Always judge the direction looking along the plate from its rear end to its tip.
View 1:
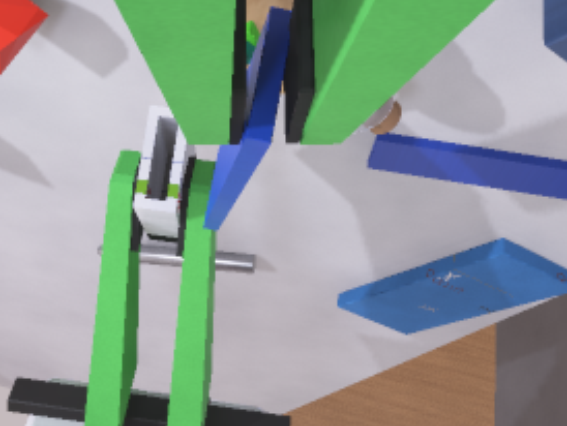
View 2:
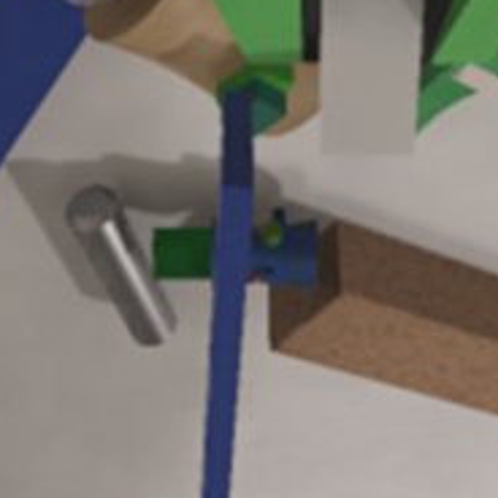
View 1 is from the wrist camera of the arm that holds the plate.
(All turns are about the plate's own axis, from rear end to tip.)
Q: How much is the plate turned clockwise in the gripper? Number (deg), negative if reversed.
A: 11
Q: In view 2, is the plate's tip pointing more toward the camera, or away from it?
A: toward
